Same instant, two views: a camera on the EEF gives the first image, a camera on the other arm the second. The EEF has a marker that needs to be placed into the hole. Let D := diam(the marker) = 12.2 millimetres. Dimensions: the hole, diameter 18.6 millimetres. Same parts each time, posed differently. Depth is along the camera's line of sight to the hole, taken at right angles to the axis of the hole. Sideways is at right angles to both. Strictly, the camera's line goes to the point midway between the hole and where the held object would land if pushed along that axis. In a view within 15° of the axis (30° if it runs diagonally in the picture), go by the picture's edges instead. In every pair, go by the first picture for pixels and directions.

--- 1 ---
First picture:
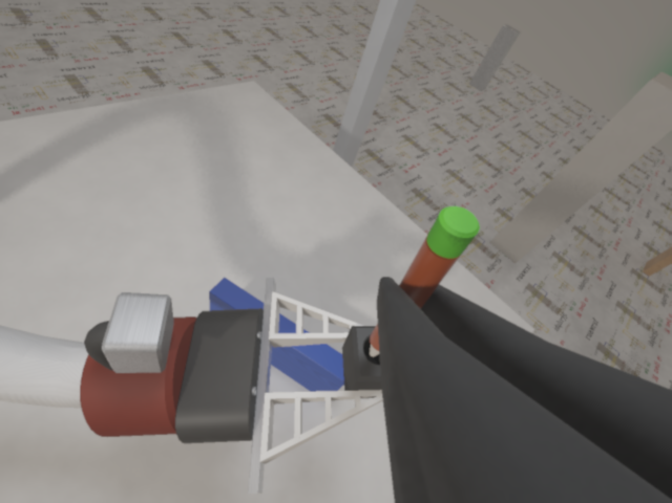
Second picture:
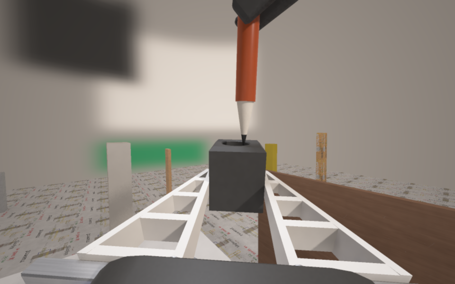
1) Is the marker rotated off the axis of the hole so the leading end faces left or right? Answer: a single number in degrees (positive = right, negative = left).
0

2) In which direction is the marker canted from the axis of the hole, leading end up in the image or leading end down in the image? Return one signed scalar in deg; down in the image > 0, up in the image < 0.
0
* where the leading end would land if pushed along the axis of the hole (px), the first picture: (370, 357)
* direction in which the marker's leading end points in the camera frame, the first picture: [-0.12, 0.58, 0.81]

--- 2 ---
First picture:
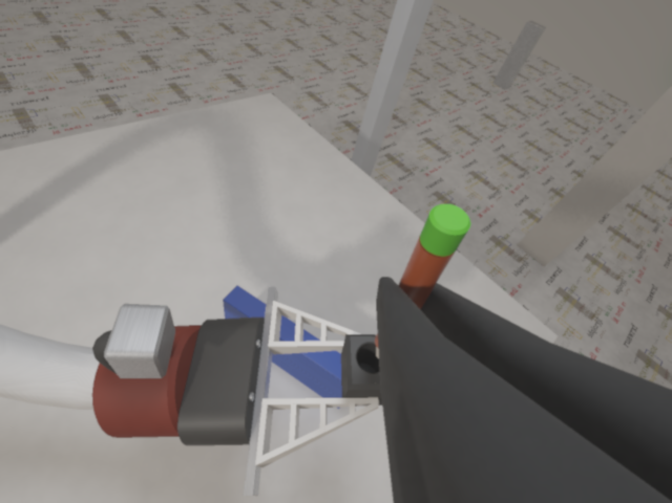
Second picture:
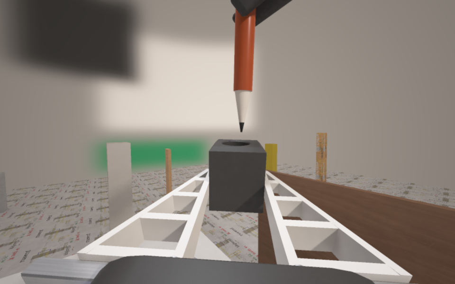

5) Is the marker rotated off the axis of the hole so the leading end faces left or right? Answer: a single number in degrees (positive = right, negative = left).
0

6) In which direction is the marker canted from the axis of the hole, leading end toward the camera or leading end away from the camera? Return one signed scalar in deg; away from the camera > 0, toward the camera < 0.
0
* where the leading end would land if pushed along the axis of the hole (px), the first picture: (375, 363)
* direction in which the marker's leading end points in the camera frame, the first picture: [-0.06, 0.60, 0.80]
